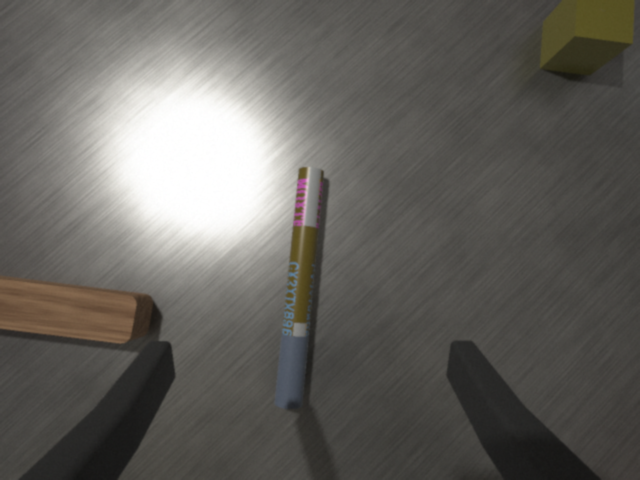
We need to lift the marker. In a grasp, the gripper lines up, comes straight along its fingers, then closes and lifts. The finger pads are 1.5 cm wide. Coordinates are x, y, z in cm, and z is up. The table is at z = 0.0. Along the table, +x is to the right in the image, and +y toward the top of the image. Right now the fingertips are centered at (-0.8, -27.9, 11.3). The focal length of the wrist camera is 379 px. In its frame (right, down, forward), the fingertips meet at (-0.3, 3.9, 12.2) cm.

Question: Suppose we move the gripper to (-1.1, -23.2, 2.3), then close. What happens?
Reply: The fingers miss it, and close on air.

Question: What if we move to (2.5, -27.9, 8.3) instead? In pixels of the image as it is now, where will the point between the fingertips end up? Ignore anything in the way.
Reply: (392, 344)

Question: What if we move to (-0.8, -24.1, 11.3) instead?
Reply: (312, 241)
